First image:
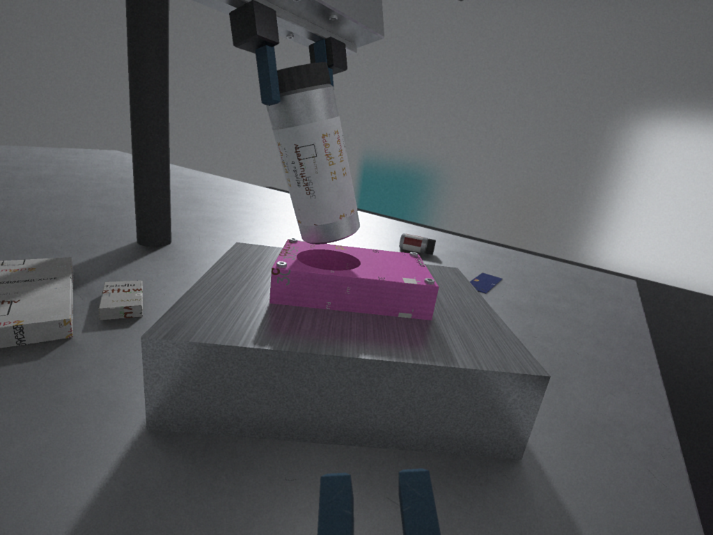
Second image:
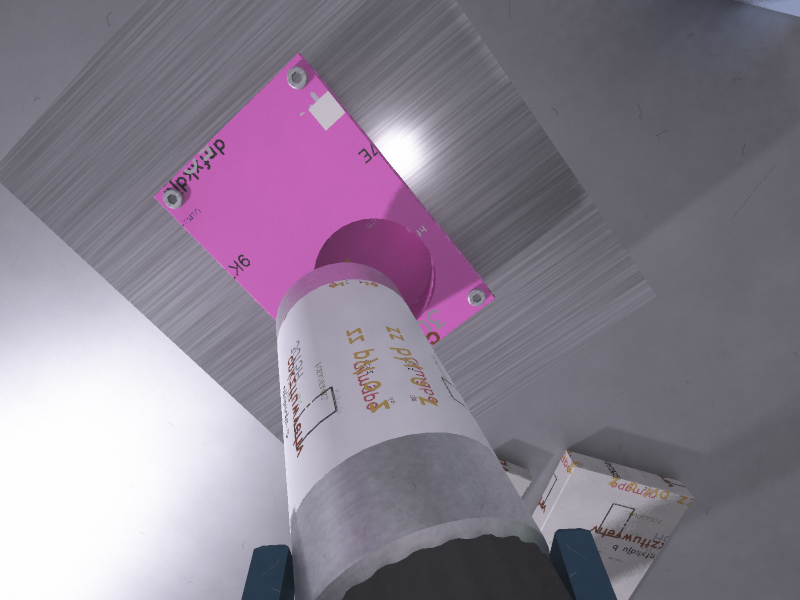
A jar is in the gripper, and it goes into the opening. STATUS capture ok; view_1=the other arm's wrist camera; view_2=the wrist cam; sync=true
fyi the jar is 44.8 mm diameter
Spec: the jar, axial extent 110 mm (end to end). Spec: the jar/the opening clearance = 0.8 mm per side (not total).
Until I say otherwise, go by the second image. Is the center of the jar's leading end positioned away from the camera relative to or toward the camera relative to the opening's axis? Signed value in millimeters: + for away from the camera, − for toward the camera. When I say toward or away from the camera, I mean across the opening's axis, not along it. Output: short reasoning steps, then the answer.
The second image: leading end at (341,318), opening at (374,279)
The first image: leading end at (331,233), opening at (328,259)
Let g be the gap along the axis, d the offset away from the second image's camera, and s the offset to the right in the second image
s ≈ -8.1 mm
In the second image it looks 15.5 mm out along the axis: 0.27 g + 0.96 d + 0.09 s = 15.5
In the first image it looks 19.2 mm out along the axis: 0.95 g + 0.26 d - 0.18 s = 19.2
Solving: g = 15.2 mm, d = 12.6 mm
=> 12.6

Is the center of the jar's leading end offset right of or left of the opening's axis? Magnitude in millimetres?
left, 8.1 mm

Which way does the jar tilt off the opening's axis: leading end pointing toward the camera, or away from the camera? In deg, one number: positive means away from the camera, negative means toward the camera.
-7

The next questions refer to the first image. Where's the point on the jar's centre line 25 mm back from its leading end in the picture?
(323,201)

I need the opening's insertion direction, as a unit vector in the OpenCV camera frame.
[-0.13, 0.94, 0.32]

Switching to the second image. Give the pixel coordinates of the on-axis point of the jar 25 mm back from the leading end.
(354,359)

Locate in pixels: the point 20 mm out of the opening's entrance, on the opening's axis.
(371,295)

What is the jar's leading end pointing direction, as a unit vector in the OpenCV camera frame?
[-0.27, -0.47, 0.84]

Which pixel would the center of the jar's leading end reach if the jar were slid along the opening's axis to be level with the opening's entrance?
(346,304)

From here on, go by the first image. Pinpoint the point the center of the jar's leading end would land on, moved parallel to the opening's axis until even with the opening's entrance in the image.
(329,253)

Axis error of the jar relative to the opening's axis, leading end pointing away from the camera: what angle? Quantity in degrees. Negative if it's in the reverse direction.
5

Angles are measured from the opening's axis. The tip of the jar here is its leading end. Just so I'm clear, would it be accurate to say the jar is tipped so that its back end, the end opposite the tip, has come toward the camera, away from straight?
Yes
